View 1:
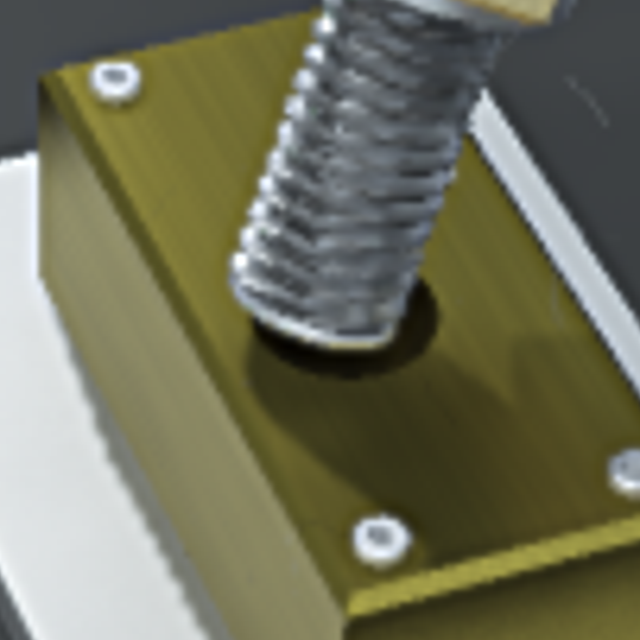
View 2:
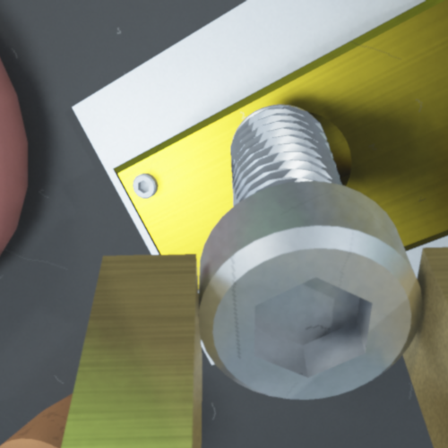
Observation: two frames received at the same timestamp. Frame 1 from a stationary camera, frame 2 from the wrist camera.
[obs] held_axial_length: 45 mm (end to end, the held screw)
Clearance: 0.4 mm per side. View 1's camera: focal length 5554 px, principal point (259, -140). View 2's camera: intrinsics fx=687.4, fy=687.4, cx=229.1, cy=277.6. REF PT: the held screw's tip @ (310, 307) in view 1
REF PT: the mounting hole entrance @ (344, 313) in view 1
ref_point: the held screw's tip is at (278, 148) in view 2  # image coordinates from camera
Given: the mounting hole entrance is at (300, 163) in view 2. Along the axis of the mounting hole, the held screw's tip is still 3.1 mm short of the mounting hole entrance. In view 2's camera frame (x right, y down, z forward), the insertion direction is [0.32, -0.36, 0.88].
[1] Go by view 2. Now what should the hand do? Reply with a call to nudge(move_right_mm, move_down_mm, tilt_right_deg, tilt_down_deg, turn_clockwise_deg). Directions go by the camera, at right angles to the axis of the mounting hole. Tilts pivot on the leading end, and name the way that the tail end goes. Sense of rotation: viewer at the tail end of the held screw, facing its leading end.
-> nudge(3.1, 2.8, -19, -14, 0)
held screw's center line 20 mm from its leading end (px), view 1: (382, 105)
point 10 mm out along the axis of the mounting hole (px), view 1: (349, 228)
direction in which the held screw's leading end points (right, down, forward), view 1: [-0.31, 0.90, 0.32]
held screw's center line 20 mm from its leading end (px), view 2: (289, 212)
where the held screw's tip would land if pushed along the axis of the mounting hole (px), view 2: (282, 145)
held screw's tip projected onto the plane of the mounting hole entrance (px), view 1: (309, 333)
